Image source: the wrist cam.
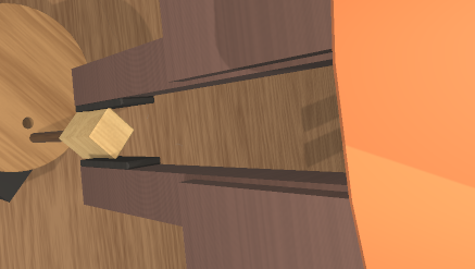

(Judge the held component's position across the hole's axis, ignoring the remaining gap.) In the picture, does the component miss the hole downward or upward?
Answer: It misses downward in the picture.
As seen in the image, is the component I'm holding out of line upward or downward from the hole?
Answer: downward
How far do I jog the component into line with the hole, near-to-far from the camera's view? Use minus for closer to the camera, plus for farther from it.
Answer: -1.0 mm
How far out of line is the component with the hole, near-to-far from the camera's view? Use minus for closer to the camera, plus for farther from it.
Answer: +1.0 mm
